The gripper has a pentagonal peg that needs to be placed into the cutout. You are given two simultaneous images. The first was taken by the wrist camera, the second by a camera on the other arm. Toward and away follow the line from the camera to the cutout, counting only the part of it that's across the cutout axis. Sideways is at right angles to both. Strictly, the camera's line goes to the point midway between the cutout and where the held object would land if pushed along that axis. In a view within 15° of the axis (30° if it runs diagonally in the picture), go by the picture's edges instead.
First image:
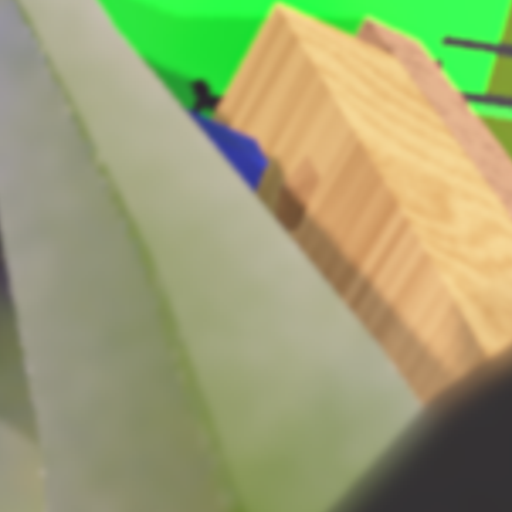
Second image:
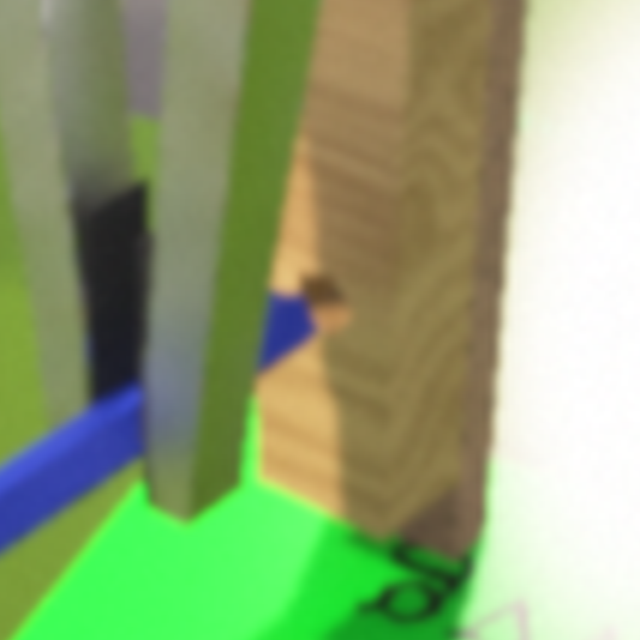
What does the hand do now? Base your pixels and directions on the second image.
It's lined up and straight, so push it straight in.
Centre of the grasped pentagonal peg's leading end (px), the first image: [248, 179]
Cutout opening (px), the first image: [295, 197]
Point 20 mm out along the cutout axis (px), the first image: [107, 119]
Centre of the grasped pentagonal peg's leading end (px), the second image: [293, 316]
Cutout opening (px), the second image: [322, 302]
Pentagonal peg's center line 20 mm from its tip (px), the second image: [180, 392]
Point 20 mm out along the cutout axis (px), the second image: [211, 376]
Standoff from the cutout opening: 5.4 mm
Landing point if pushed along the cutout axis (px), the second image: [322, 297]
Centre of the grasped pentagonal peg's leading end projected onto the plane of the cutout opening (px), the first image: [296, 200]

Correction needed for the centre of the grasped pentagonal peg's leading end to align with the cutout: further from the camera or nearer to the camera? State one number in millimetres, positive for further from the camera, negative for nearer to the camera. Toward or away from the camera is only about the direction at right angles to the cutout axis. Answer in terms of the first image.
0.6
